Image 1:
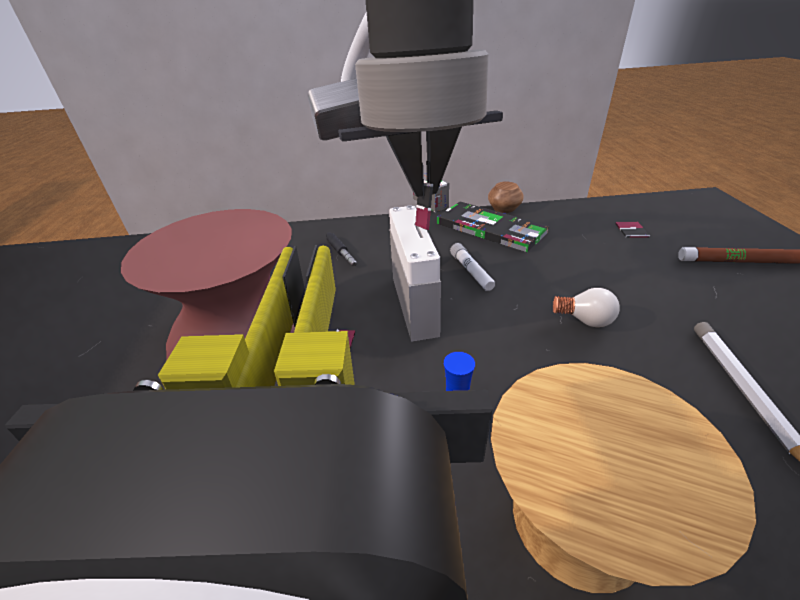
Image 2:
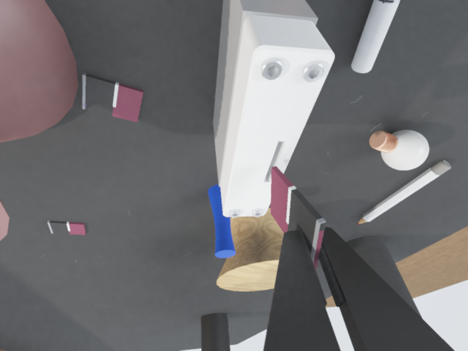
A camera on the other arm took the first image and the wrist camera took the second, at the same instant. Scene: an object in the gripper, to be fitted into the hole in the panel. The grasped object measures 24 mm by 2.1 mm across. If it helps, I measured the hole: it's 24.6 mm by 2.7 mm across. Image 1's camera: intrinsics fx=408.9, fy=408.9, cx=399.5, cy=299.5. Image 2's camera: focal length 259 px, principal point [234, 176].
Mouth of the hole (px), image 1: [418, 230]
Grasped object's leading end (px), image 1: [421, 227]
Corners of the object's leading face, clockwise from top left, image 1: [414, 225], [417, 225], [428, 230], [426, 230]
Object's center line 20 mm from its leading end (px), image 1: [424, 200]
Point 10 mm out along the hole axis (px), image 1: [418, 218]
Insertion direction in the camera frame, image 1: [0.05, 0.79, 0.61]
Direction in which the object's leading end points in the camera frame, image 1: [-0.08, 0.95, 0.30]
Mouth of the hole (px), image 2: [273, 163]
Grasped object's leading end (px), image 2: [272, 190]
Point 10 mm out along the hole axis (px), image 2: [279, 183]
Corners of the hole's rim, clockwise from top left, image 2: [278, 141], [285, 141], [269, 182], [263, 182]
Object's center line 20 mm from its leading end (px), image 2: [298, 223]
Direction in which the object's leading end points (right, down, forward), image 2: [-0.32, -0.53, 0.78]
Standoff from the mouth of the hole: 6.8 mm
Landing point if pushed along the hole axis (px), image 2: [269, 177]
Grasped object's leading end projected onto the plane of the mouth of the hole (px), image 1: [421, 235]

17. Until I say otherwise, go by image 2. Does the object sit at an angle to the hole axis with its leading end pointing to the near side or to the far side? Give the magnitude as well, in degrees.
14° to the far side

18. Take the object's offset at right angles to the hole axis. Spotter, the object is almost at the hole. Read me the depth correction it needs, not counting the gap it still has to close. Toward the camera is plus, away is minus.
+8.6 mm

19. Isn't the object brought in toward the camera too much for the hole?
No

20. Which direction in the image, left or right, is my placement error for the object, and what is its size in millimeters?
Left, 2.9 mm

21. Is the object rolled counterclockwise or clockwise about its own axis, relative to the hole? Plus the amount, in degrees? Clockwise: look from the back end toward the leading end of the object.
7° counterclockwise

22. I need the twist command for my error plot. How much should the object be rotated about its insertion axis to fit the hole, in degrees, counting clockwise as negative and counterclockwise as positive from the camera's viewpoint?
-7°

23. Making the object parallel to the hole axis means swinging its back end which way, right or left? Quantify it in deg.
17° left

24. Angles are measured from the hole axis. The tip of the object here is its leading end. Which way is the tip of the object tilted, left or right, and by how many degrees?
Left, 17 degrees

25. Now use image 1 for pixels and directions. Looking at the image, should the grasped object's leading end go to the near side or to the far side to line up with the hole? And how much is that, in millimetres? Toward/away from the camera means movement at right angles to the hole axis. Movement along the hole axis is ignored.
8.8 mm to the far side
